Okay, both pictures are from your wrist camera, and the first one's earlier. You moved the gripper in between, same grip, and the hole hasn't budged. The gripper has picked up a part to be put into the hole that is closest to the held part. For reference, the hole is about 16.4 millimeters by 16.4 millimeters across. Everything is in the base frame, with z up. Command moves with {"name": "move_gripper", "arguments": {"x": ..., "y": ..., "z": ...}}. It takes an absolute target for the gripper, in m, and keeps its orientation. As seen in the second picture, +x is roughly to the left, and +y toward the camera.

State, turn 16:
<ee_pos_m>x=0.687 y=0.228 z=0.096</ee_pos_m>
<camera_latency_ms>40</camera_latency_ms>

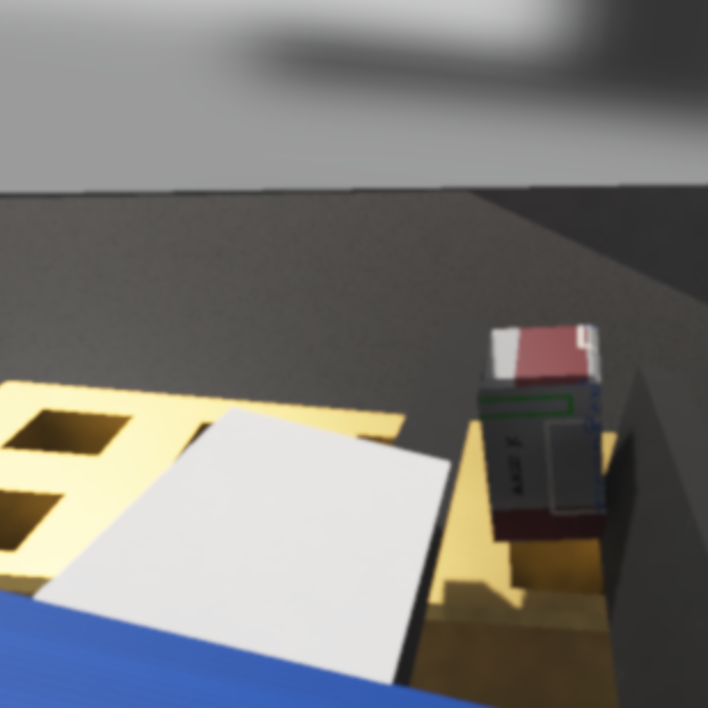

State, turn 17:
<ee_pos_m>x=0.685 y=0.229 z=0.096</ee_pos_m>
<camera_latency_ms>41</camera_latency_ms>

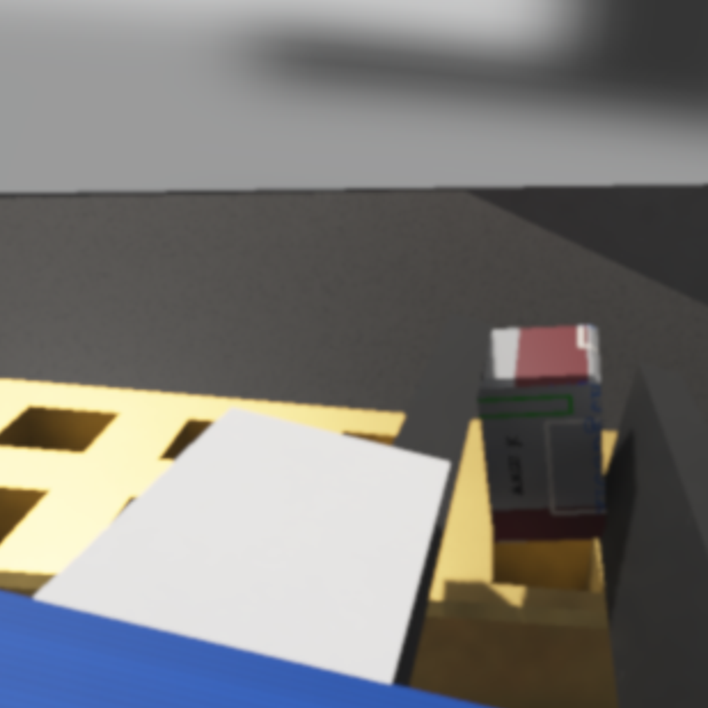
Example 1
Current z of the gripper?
0.096
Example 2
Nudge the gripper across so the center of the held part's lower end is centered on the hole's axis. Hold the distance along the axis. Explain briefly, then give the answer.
Now at x=0.685 y=0.229 z=0.096
Move by x=0.000 y=-0.003 z=0.000
x: 0.685 + 0.000 = 0.685
y: 0.229 - 0.003 = 0.226
z: 0.096 + 0.000 = 0.096
Final answer: {"name": "move_gripper", "arguments": {"x": 0.685, "y": 0.226, "z": 0.096}}
